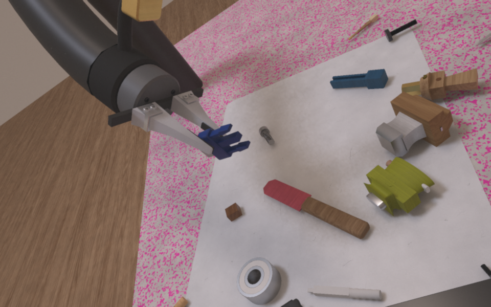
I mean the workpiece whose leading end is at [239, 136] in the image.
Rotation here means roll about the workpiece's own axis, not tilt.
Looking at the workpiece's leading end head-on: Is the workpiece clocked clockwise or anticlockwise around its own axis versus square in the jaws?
anticlockwise

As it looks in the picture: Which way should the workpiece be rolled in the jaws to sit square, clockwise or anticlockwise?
clockwise

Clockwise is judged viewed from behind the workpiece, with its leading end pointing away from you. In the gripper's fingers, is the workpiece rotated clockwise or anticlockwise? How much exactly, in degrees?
clockwise, 31.2°

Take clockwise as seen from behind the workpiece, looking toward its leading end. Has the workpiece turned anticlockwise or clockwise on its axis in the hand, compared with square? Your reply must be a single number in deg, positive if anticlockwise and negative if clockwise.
-31.2
